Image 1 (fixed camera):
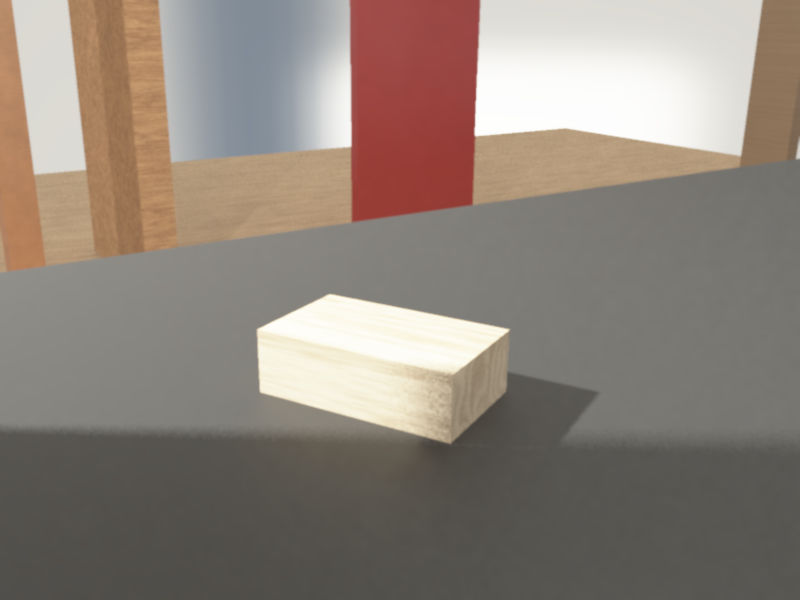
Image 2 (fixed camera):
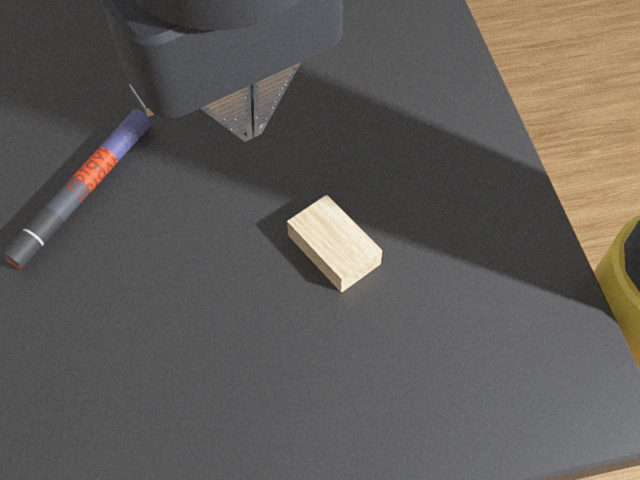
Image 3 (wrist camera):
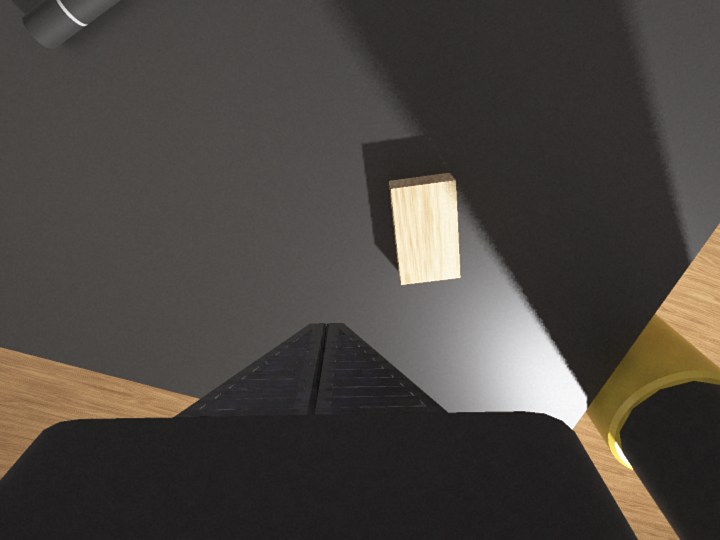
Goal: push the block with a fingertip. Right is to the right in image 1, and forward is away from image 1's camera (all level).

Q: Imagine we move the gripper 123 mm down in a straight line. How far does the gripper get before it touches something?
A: All the way
